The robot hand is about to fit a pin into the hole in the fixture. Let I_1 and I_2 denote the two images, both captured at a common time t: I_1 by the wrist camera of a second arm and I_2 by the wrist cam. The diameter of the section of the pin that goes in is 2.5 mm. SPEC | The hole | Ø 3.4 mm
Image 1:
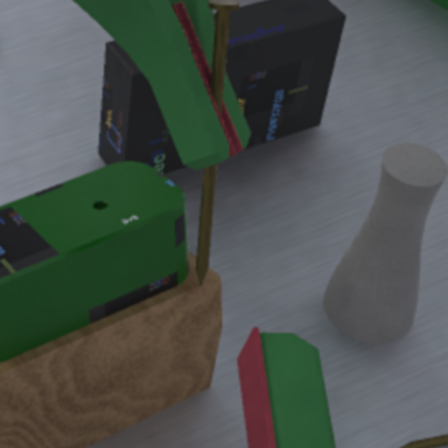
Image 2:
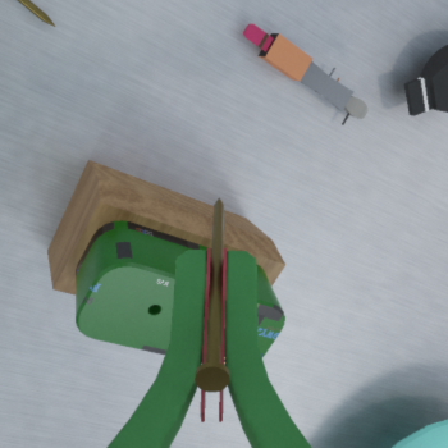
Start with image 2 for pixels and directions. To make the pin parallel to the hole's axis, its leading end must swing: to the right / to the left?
left

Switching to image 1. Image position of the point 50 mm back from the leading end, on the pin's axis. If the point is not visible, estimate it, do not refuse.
(221, 29)

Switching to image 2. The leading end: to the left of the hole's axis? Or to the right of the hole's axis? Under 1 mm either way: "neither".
right

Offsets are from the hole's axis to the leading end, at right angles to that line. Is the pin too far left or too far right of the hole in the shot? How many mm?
Right, 23 mm

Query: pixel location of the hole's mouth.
(154, 310)

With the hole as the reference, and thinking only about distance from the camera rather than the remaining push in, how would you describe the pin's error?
Closer to the camera than the target

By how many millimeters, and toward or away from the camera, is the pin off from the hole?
27 mm toward the camera.

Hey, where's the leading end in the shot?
(219, 198)

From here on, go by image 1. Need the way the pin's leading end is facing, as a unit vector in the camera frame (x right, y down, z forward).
[-0.03, 0.96, 0.27]

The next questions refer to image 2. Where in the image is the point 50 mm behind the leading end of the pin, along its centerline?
(213, 355)

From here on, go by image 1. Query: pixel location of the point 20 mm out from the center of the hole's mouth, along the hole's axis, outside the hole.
(93, 124)

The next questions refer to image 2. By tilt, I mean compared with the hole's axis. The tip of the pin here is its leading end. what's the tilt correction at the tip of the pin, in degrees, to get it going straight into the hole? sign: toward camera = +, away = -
+3°

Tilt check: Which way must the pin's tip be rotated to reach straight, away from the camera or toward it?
The tip must be rotated 3° toward the camera.

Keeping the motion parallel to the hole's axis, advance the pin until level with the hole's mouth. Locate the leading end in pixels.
(219, 197)

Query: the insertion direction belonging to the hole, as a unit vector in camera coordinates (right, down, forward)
[-0.27, -0.40, 0.87]

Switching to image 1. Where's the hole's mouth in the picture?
(100, 204)

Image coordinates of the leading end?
(200, 285)

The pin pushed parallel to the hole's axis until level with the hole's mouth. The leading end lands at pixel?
(200, 286)

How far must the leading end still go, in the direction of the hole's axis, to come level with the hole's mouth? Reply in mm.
0 mm

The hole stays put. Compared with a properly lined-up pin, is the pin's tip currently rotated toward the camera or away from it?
The tip is rotated 12° toward the camera.

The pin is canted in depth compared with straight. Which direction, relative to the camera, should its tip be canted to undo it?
Away from the camera
